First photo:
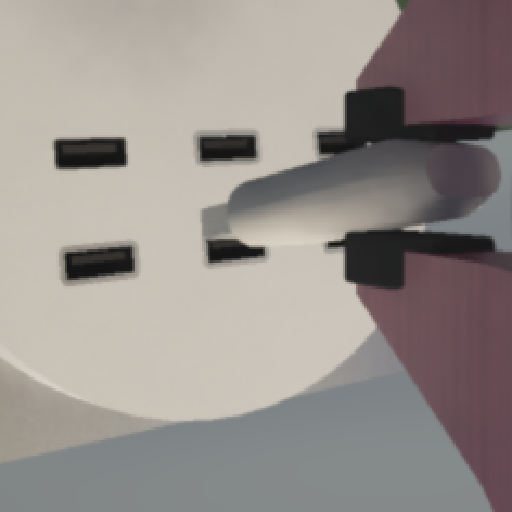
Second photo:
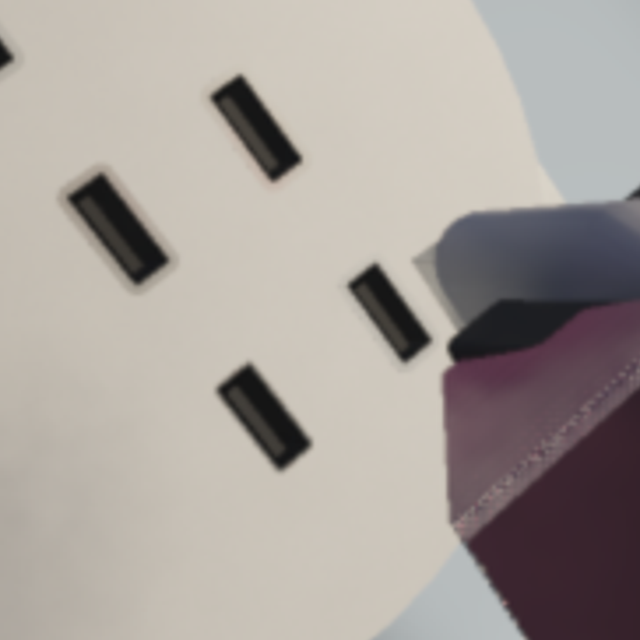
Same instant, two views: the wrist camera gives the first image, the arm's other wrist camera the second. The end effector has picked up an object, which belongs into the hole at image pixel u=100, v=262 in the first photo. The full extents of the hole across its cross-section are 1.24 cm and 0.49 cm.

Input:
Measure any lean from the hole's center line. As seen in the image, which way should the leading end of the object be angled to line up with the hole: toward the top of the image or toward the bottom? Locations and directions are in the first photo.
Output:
top
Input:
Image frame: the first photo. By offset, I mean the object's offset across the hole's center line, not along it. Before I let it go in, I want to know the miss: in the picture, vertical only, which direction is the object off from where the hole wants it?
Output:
Up
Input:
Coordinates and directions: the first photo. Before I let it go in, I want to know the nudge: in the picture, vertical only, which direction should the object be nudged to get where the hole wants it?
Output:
Down
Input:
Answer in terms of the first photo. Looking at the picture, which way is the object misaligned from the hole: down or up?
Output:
Up
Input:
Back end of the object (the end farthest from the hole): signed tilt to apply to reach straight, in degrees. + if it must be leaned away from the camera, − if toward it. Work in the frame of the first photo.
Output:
-2°
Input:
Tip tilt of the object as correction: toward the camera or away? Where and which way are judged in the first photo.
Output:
As correction, the tip should be tilted 2° away from the camera.
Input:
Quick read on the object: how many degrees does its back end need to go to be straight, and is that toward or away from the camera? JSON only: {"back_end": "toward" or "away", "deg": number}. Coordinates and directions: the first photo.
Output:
{"back_end": "toward", "deg": 2}
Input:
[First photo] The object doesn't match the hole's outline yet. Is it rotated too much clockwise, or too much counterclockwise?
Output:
It's rotated too much clockwise.
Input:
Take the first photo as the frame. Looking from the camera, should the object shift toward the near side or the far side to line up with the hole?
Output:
Near side
